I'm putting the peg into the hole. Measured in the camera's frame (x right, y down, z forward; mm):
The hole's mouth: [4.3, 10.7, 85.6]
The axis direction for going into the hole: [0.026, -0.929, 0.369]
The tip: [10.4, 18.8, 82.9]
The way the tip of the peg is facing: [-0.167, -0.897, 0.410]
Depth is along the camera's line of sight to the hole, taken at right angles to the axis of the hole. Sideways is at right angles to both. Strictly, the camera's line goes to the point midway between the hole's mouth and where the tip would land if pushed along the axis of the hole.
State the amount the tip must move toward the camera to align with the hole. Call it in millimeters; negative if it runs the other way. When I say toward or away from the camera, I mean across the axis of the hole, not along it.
1.0
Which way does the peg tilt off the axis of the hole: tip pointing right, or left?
Left
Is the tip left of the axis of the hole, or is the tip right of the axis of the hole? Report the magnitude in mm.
Right, 6.2 mm
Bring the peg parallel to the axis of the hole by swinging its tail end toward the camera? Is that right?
No
